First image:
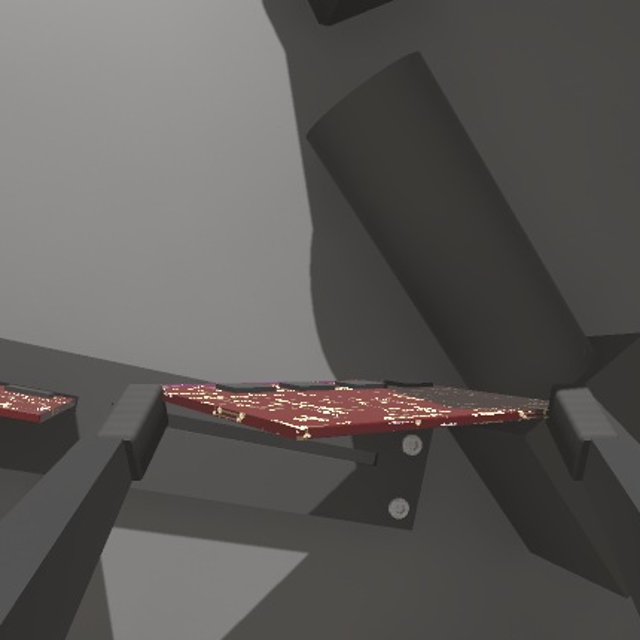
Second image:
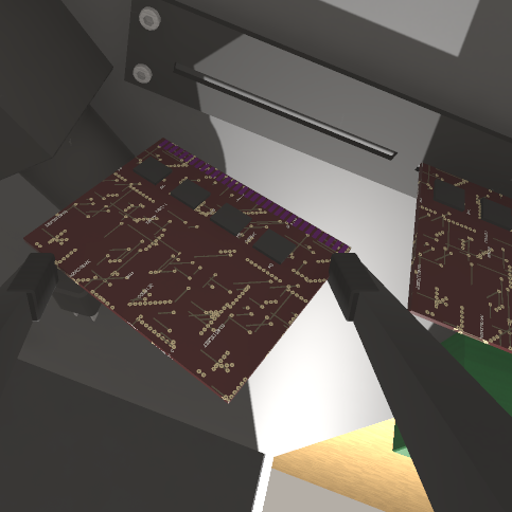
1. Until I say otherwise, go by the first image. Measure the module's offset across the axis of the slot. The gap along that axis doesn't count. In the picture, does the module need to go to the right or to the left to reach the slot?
It needs to go to the left.
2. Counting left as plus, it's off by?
-4.0 mm
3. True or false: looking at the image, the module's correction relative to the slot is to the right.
False
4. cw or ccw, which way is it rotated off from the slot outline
ccw
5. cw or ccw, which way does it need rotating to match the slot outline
cw
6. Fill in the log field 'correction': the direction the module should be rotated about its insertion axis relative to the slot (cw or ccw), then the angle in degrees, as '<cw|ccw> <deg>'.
cw 12
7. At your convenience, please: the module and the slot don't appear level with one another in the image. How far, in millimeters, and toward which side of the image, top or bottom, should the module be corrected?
Toward the bottom, 13.1 mm
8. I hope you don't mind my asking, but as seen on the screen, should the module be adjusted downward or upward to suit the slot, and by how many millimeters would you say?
Downward, 13.1 mm
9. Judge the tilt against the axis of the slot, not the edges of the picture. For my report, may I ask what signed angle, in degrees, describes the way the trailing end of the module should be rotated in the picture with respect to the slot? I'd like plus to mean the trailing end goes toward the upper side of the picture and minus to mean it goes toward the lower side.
+5°
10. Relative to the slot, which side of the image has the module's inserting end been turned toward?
Left
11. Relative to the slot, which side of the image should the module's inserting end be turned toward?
Right
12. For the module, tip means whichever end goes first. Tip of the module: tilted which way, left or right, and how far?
21° to the left
